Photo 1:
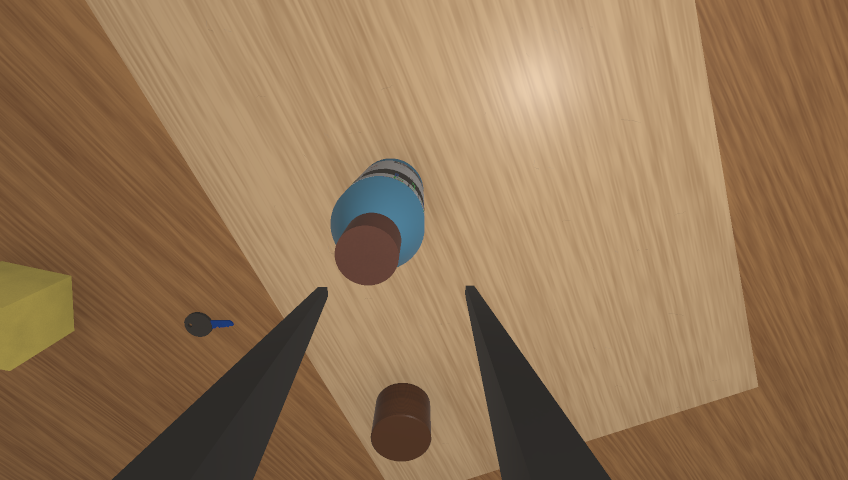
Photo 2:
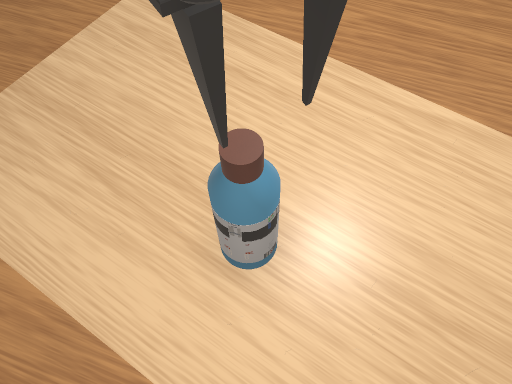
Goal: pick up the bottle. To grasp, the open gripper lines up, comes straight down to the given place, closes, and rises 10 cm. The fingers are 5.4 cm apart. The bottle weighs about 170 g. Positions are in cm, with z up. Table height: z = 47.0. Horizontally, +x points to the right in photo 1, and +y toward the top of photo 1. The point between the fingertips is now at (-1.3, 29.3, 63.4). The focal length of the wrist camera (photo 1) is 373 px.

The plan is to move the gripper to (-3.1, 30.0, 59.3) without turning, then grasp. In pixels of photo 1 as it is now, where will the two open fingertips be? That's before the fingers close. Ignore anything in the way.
(310, 240) and (420, 239)

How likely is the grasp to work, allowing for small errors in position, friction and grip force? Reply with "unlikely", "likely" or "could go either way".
likely
